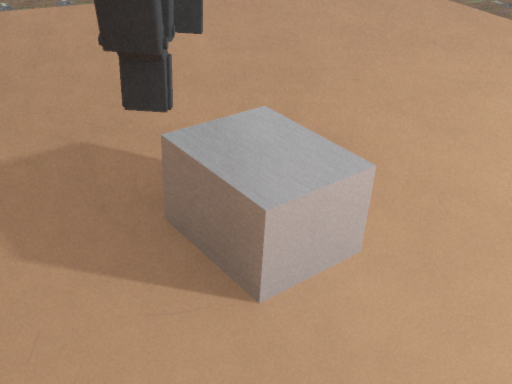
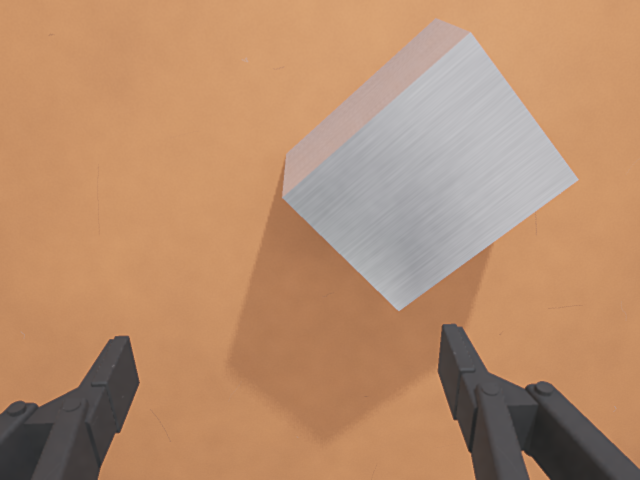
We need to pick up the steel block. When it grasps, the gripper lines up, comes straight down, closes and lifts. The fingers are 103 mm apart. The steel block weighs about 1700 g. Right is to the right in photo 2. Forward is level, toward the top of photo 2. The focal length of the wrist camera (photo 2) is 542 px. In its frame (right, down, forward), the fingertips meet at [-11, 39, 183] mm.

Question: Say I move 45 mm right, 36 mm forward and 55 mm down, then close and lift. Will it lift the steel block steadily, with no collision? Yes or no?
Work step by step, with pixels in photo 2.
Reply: Open fingertips: [273, 195] and [529, 187]
Their height above the table: 10 mm
Way in: clear.
The fingers overlap it by 36 mm from their tips.
They meet a corner or a slope.
That's too steep for friction to hold.
Answer: No
